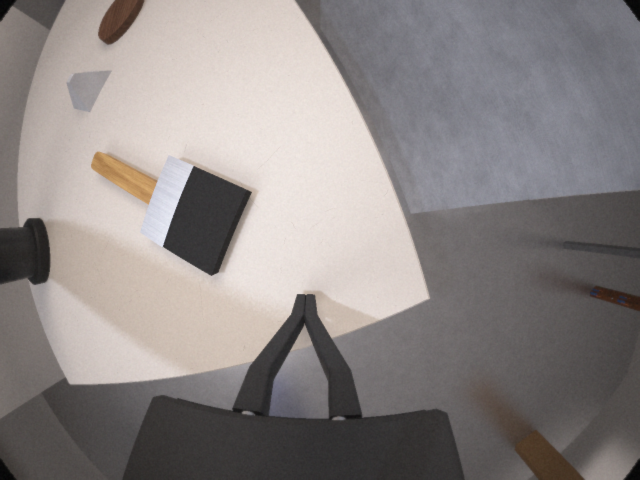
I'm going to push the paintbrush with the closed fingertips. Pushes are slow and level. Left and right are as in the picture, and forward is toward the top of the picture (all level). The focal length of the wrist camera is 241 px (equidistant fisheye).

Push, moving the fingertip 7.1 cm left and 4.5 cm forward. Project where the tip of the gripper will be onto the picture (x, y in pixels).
[205, 233]

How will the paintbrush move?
It slides along with almost no turn.

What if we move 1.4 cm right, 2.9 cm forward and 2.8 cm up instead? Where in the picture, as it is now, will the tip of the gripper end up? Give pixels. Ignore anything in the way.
[329, 264]
